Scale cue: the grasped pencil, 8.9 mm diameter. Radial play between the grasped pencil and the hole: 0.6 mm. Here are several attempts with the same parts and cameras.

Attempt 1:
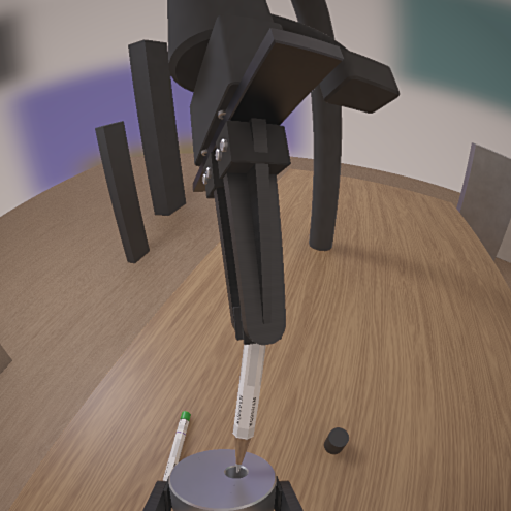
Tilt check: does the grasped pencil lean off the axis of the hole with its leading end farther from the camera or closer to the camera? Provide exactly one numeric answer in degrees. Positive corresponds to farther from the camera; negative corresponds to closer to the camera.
-4

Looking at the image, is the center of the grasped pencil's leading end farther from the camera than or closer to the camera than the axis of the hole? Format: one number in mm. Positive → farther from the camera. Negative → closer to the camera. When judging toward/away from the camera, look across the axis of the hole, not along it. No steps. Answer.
-1.9
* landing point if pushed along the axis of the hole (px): [237, 474]
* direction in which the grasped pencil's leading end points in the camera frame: [-0.11, 0.99, 0.04]

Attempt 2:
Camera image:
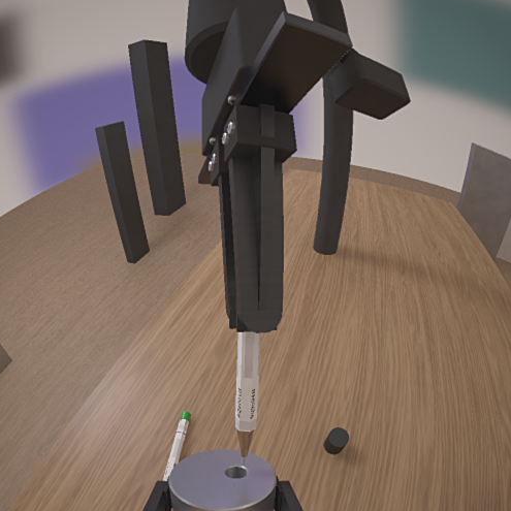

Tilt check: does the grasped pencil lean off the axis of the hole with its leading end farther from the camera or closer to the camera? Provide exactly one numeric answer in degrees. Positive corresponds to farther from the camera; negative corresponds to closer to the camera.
0

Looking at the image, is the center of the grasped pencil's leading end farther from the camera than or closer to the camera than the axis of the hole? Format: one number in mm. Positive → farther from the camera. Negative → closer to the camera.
-1.7
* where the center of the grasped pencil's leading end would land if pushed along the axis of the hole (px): [243, 473]
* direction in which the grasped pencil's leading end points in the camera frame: [-0.02, 0.99, 0.10]

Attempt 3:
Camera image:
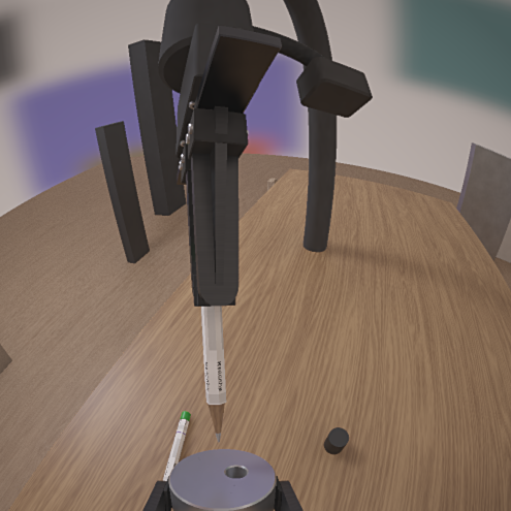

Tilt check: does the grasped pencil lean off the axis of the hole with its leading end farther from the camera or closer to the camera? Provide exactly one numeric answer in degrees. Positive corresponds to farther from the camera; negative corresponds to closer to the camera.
-5

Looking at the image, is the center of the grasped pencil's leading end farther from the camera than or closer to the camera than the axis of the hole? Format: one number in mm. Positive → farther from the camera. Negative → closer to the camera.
+3.9
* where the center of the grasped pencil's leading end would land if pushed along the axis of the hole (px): [219, 467]
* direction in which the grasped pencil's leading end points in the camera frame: [0.05, 1.00, 0.02]

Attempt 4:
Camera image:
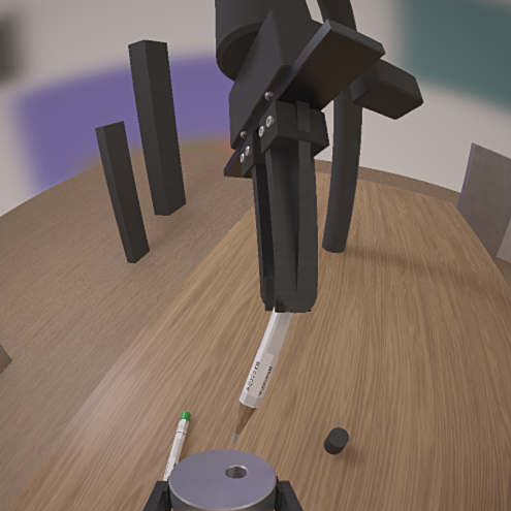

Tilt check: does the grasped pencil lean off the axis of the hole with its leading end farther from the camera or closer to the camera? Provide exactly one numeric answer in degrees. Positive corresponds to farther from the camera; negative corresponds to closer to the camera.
-4

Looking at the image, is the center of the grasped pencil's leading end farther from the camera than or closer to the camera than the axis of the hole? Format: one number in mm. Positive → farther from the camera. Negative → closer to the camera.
-0.4
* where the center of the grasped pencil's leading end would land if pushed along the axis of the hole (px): [233, 472]
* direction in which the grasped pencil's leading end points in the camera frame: [-0.34, 0.94, 0.04]

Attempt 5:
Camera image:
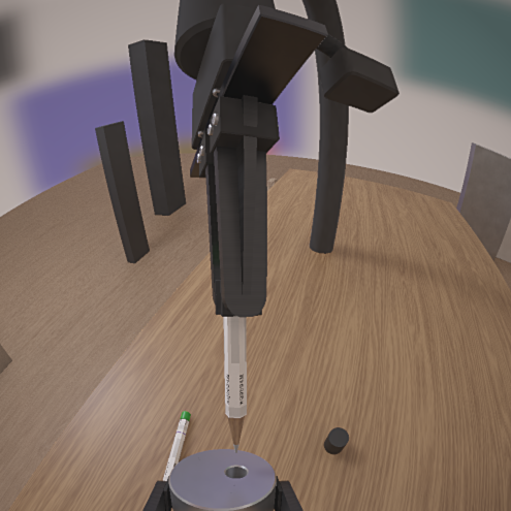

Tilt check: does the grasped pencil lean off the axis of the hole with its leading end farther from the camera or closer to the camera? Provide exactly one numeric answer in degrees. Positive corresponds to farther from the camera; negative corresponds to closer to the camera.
0

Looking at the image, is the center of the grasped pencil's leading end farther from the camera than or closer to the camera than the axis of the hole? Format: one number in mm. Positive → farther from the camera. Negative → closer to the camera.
0.0
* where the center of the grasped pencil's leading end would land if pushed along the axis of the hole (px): [236, 471]
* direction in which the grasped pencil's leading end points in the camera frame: [0.02, 0.99, 0.10]
